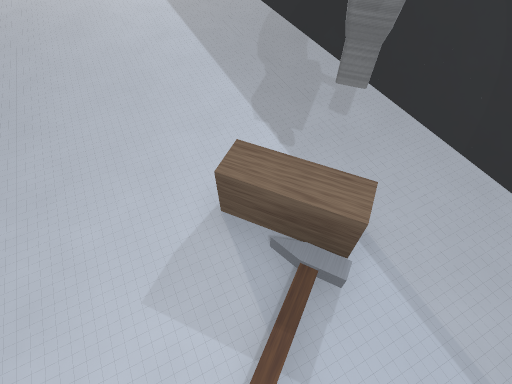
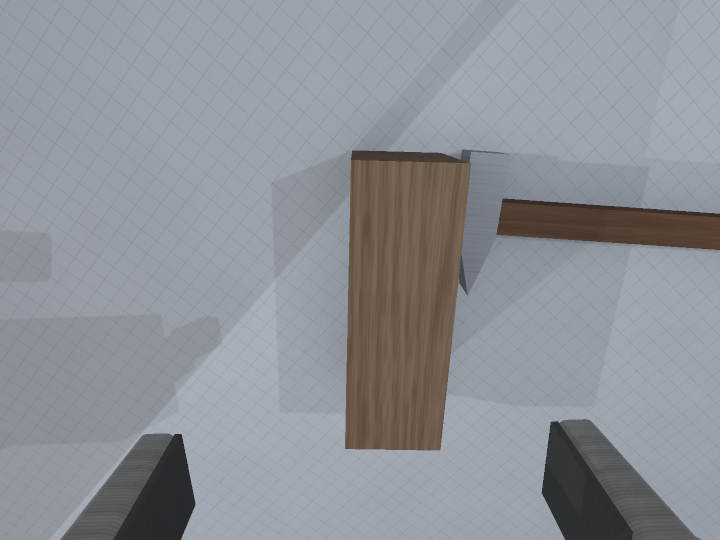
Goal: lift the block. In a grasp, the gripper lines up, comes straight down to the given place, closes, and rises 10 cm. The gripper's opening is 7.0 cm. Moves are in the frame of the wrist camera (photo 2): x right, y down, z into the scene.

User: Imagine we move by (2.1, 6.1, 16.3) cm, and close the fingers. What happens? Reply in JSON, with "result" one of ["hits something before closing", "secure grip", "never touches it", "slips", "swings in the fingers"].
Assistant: {"result": "never touches it"}

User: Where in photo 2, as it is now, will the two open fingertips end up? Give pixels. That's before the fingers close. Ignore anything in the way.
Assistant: (338, 446) and (461, 441)

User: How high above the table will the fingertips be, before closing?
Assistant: 5.1 cm
